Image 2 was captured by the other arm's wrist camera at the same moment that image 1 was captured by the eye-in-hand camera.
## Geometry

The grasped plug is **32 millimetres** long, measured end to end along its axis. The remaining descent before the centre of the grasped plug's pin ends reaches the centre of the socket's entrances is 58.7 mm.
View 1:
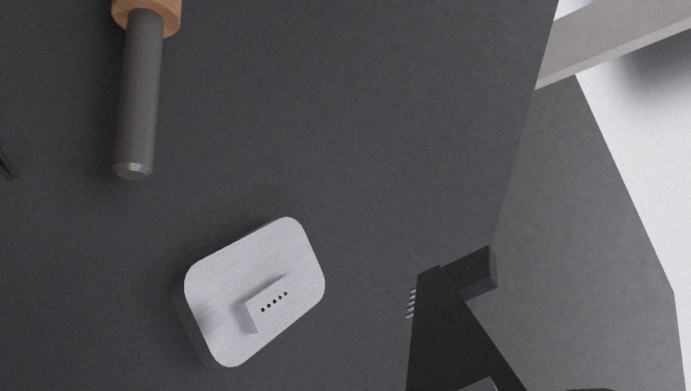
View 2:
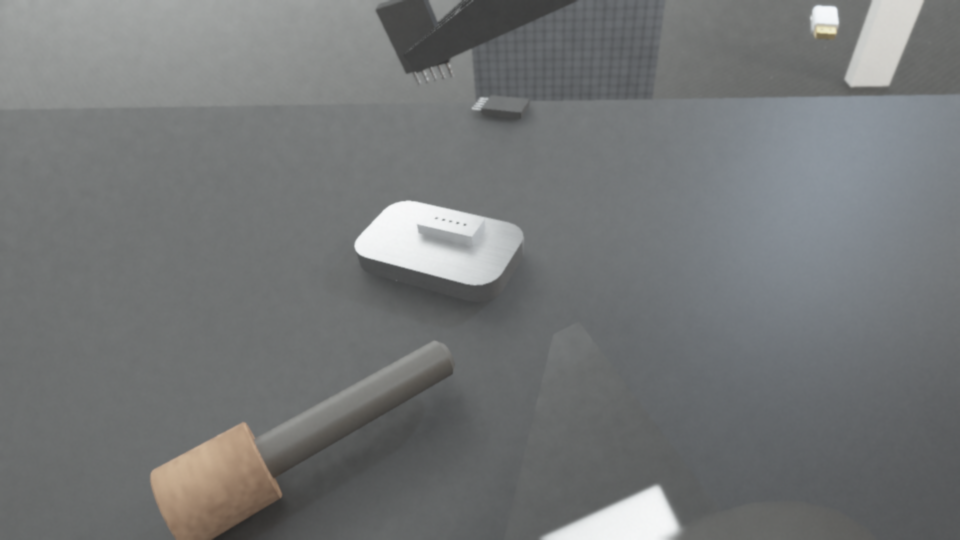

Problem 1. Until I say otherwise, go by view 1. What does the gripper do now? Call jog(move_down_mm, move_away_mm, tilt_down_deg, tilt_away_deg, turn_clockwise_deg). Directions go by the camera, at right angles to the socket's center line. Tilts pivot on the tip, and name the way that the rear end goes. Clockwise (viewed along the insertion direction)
jog(-8.5, -9.4, 14, -9, 14)
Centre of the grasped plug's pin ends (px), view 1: (408, 303)
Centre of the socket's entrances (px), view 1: (274, 301)
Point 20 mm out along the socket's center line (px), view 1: (308, 295)
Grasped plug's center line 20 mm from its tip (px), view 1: (459, 280)
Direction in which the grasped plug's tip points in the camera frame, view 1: [-0.77, 0.47, 0.43]
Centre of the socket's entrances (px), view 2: (450, 221)
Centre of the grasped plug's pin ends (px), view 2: (435, 80)
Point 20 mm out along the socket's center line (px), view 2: (445, 182)
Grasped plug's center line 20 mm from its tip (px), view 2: (414, 32)
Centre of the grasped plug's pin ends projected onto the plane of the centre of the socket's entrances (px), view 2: (451, 204)
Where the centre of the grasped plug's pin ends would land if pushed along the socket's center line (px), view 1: (294, 319)
